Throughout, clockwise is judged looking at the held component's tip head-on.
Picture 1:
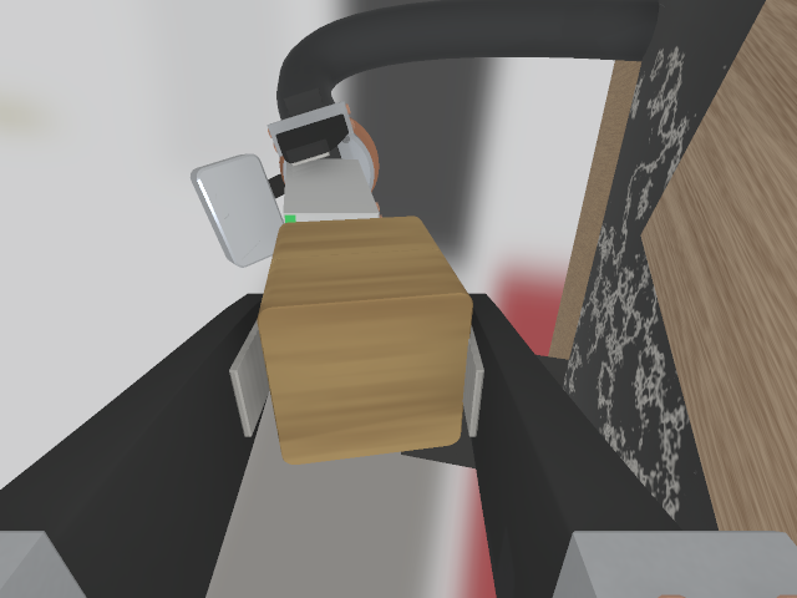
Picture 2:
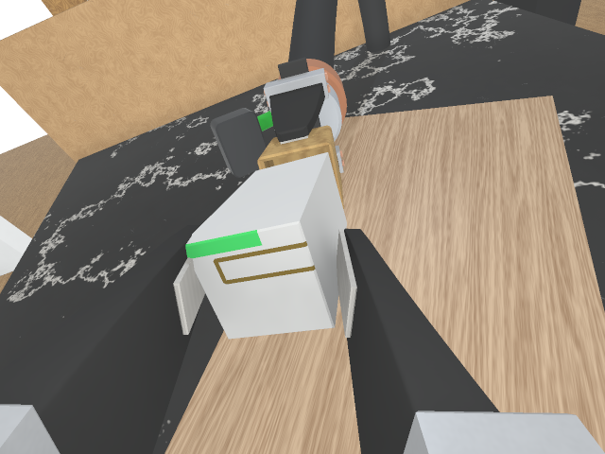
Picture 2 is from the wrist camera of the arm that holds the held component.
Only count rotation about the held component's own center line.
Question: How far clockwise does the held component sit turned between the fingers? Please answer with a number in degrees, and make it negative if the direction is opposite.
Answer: 18

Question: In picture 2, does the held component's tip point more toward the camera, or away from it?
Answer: Away
